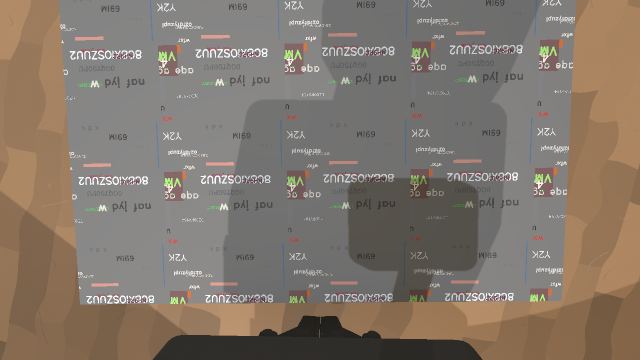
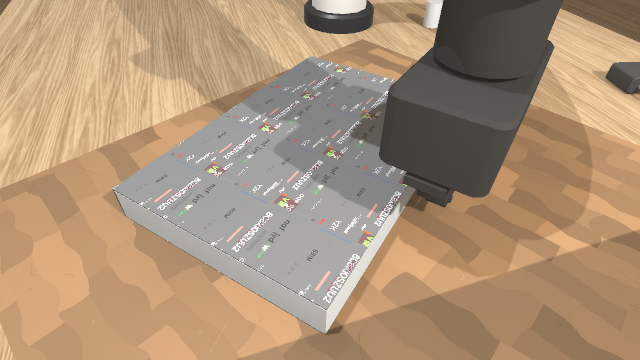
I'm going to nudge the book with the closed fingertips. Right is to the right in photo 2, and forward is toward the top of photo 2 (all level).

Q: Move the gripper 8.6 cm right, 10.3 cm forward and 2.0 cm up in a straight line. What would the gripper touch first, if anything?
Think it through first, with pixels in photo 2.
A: Path of the gripper's tip: (439, 195) to (523, 87)
Height above the table: 1.4 cm to 3.5 cm
Nothing is in the way.
Answer: Nothing
